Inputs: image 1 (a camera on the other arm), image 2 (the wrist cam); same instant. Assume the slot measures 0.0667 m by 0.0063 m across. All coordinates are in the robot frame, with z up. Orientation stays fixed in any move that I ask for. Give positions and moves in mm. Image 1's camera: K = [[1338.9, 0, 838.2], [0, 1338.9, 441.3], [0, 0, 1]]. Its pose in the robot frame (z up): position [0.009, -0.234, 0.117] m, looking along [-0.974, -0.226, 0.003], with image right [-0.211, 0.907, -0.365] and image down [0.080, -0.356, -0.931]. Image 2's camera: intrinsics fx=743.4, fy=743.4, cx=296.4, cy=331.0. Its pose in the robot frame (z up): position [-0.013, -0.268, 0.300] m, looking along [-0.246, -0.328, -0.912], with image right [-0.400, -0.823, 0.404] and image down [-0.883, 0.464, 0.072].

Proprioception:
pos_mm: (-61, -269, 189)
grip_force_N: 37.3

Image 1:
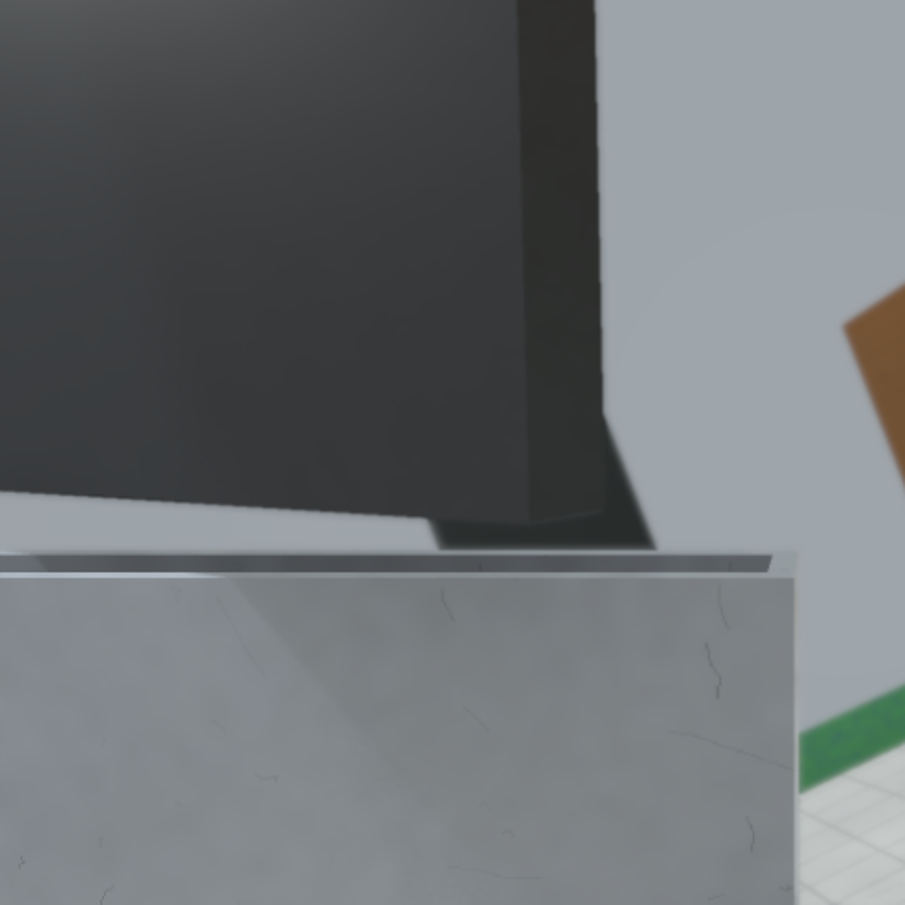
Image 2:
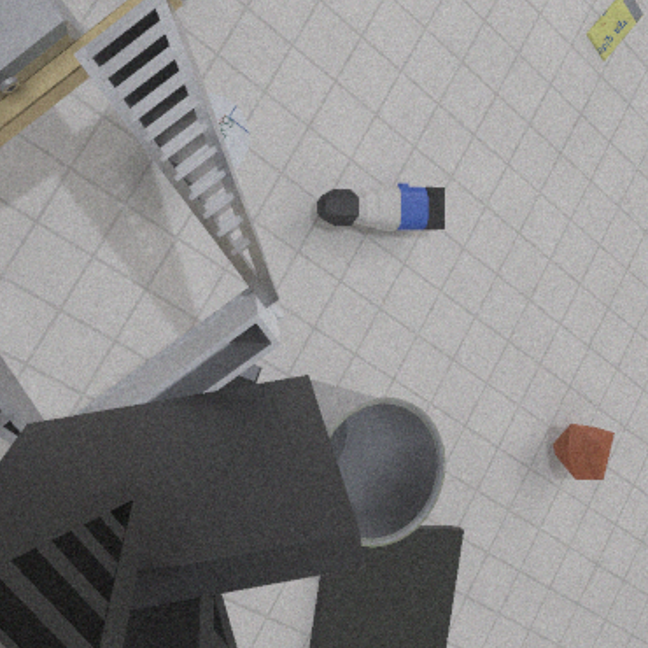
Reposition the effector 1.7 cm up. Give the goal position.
(-61, -269, 206)
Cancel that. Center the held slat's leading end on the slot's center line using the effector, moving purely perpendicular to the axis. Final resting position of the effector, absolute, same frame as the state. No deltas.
(-61, -264, 187)
